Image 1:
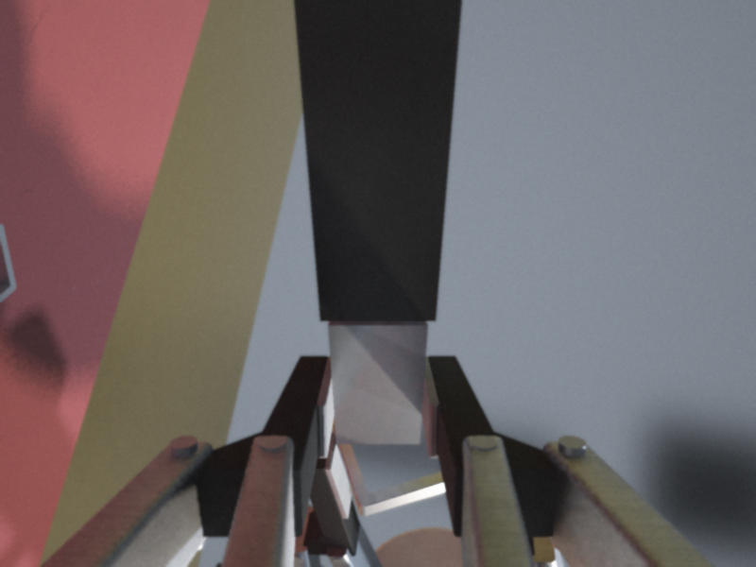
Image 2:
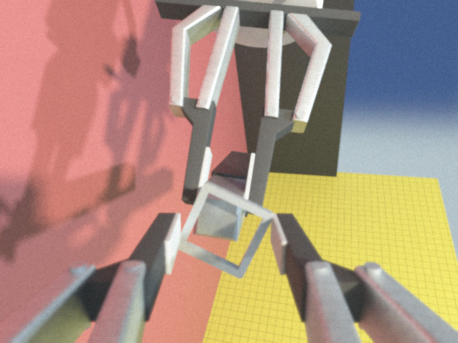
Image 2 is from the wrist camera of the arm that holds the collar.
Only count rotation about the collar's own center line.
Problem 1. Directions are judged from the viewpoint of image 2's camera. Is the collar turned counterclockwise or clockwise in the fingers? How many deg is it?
24.3° clockwise
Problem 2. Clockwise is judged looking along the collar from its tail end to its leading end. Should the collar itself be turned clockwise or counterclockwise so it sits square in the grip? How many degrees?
24.3° counterclockwise
